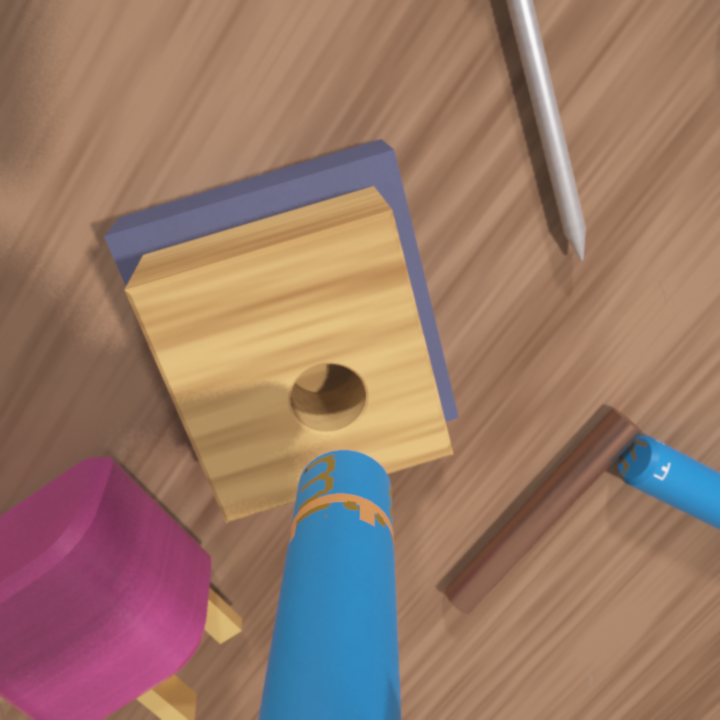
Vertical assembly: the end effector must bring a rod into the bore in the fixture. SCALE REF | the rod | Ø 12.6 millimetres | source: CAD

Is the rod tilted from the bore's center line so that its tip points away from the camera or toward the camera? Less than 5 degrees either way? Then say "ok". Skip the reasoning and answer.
ok
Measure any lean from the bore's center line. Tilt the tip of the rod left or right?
Left
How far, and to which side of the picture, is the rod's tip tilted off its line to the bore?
8° to the right
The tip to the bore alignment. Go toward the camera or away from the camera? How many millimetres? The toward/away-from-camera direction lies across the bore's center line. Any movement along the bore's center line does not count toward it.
0 mm
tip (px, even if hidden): (344, 485)
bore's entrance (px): (328, 399)
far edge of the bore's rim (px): (334, 432)
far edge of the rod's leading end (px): (350, 516)
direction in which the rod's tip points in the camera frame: [0.02, -0.39, 0.92]
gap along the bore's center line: 26 mm
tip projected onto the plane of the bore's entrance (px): (328, 399)
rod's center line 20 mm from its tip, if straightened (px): (364, 587)
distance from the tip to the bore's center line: 0 mm
